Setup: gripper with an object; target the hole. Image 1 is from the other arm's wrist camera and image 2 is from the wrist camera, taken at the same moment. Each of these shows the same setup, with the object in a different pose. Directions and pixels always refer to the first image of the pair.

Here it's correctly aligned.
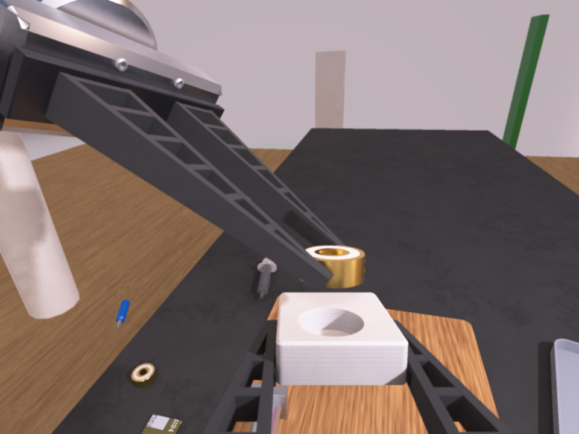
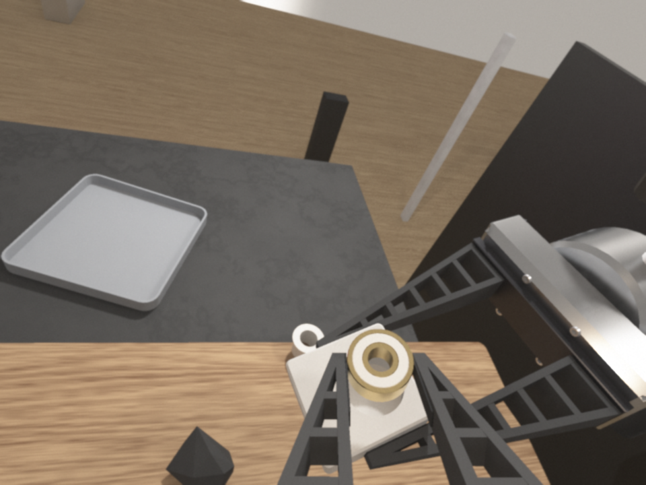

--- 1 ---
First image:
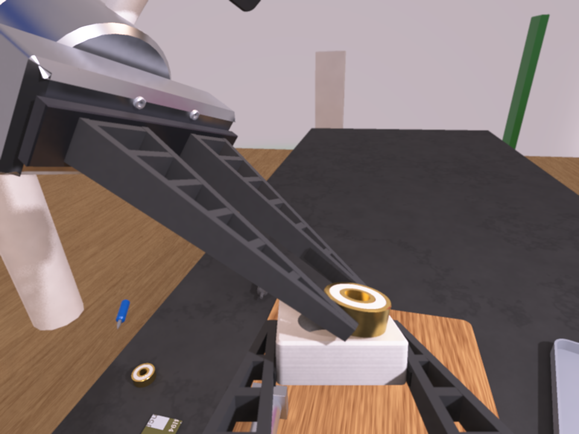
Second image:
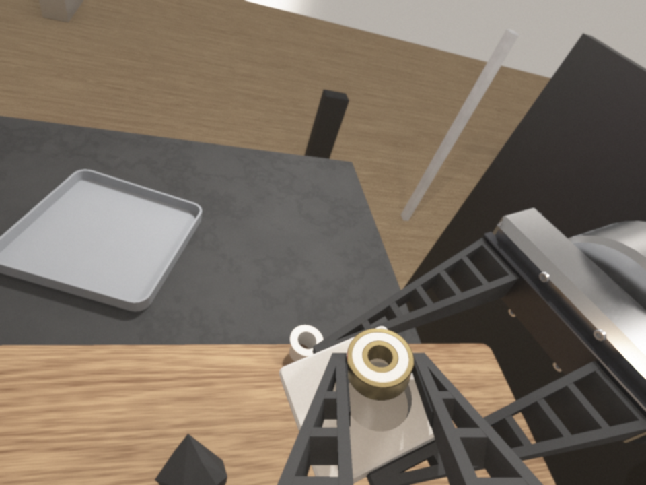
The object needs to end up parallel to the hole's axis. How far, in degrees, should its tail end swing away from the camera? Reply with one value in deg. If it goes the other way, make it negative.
+2

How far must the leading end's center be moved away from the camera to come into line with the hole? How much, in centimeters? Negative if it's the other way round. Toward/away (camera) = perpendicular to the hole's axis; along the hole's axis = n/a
+0.29
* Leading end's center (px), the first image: [352, 319]
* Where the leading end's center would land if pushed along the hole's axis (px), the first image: [352, 325]
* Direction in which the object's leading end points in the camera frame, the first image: [-0.14, 0.97, 0.19]
